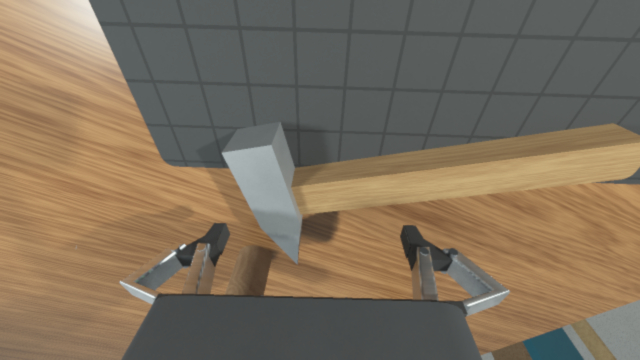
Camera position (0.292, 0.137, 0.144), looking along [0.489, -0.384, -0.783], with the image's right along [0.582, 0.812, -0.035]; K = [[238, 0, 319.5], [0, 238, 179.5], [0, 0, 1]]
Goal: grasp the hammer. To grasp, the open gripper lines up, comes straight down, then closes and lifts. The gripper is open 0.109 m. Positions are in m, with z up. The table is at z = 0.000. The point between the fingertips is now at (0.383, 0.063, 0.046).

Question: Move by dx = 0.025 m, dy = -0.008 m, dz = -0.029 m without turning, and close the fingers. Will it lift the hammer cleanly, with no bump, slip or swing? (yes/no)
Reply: no

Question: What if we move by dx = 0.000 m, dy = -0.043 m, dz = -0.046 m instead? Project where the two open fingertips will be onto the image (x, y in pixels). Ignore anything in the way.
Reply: (213, 204) and (340, 206)

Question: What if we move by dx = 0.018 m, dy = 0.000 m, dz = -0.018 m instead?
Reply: (255, 222) and (405, 224)
